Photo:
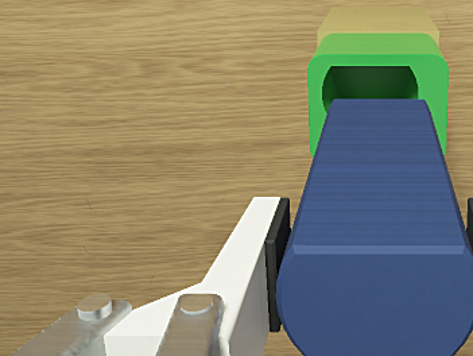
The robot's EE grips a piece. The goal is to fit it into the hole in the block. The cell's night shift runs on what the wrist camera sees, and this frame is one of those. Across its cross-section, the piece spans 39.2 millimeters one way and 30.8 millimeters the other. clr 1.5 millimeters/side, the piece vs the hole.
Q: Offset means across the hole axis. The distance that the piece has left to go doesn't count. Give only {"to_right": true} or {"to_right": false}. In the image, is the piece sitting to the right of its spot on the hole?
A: {"to_right": true}
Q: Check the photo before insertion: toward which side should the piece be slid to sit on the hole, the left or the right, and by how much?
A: The left, 3.8 mm
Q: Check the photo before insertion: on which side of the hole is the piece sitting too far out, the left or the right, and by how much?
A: The right, 3.8 mm
